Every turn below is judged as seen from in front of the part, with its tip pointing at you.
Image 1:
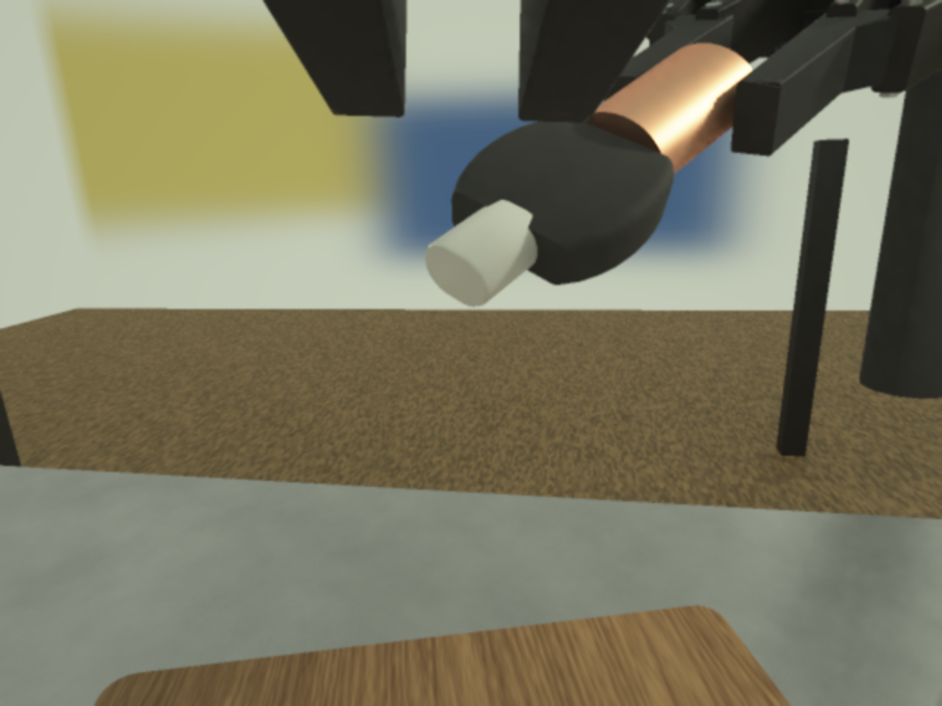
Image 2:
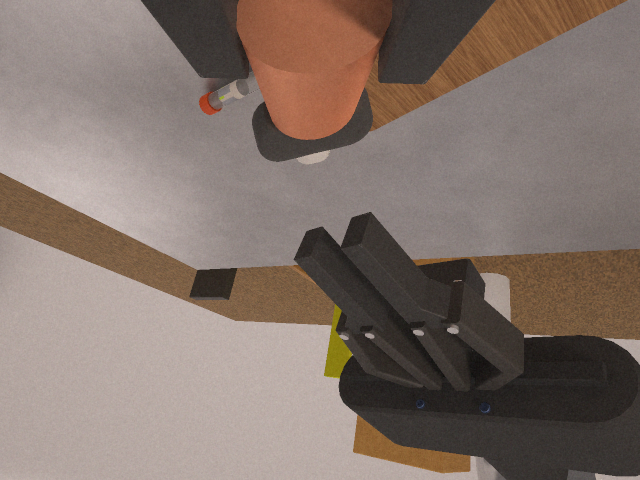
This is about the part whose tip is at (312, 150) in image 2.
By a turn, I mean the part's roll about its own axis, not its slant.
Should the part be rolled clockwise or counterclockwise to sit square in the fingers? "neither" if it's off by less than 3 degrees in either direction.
Counterclockwise
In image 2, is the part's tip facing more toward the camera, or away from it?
Away
